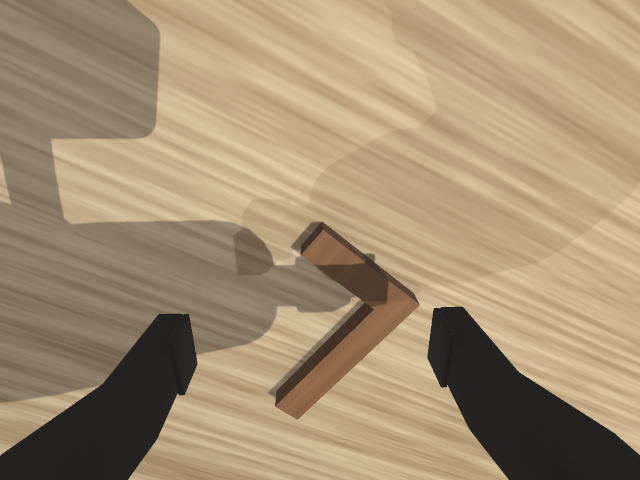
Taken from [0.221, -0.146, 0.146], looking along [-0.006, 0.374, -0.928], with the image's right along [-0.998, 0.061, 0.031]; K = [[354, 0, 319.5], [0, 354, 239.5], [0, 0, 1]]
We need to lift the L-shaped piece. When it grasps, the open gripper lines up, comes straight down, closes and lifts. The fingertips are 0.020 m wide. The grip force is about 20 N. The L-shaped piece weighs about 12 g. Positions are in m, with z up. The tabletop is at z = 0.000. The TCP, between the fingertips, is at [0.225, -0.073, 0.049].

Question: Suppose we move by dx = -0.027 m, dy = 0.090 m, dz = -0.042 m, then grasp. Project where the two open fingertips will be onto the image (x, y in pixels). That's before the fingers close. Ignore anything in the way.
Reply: [301, 424] and [445, 419]

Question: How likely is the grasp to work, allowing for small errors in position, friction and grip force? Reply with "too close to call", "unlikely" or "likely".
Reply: unlikely
